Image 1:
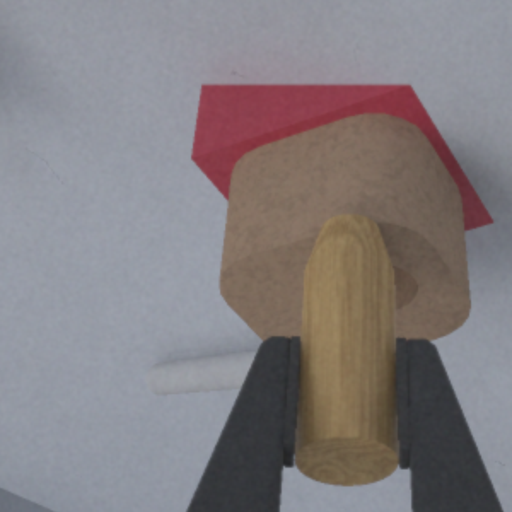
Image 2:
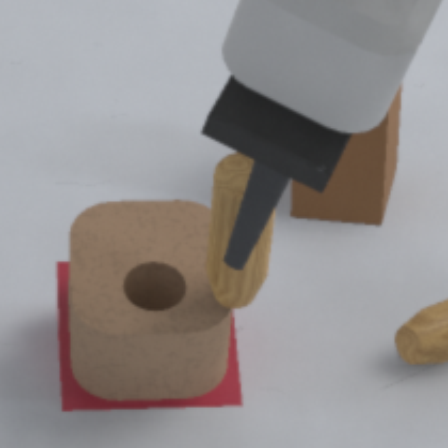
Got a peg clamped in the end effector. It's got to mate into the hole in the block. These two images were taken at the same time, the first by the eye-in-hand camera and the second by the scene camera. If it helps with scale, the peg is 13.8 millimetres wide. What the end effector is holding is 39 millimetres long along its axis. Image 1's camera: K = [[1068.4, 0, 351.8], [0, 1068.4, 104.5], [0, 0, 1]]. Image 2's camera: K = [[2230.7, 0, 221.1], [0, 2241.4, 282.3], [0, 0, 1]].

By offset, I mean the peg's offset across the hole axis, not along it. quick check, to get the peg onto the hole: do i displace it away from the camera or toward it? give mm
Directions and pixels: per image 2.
away from the camera, 1.3 mm

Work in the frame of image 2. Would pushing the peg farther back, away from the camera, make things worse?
No

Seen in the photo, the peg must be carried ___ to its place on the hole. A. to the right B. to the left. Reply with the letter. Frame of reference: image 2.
B

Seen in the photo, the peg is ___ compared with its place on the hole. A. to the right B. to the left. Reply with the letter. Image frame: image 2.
A
